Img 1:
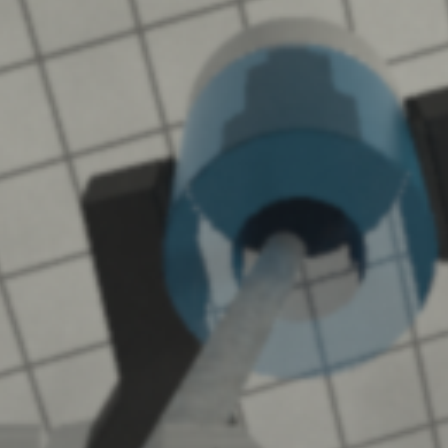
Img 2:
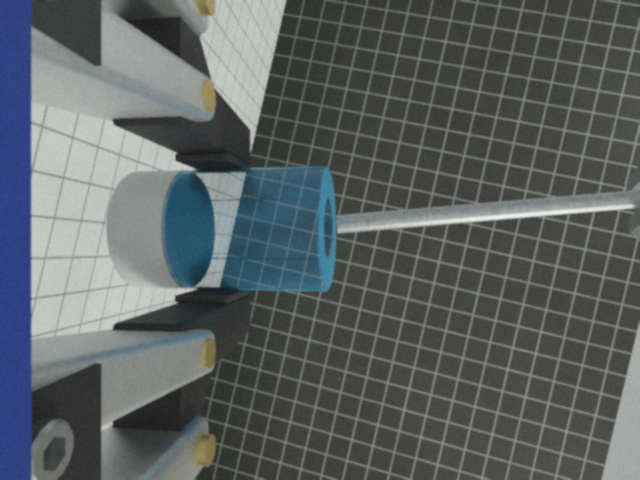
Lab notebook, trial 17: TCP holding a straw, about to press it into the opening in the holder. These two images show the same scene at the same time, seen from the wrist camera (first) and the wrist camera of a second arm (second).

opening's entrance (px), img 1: [298, 260]
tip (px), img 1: [284, 252]
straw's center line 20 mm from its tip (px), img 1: [255, 307]
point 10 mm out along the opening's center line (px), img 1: [300, 303]
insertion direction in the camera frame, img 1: [0.09, -0.45, 0.89]
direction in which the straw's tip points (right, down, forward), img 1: [0.22, -0.29, 0.93]
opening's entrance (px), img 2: [328, 229]
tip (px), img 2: [336, 224]
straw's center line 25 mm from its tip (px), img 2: [449, 214]
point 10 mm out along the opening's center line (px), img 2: [375, 228]
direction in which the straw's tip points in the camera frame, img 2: [-1.00, 0.08, -0.03]
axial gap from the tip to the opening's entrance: 2 mm
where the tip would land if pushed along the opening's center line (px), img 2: [329, 224]
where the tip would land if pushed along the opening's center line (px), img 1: [284, 246]
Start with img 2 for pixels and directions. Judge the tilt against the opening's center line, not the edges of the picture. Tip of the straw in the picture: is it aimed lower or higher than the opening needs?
lower
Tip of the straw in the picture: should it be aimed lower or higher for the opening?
higher
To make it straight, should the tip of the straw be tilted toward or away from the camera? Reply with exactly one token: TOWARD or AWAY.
AWAY
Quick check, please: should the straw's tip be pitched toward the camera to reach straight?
No
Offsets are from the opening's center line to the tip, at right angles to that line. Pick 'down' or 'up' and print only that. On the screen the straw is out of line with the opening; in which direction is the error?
up
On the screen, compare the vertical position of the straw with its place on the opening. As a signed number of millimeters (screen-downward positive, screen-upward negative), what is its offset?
-1 mm
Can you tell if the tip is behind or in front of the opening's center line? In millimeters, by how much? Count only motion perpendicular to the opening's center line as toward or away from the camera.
behind, 2 mm
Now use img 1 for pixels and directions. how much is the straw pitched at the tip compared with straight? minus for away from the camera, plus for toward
-10°
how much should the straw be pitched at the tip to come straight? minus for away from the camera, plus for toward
+10°
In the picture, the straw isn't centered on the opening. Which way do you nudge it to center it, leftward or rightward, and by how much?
Rightward, 1 mm
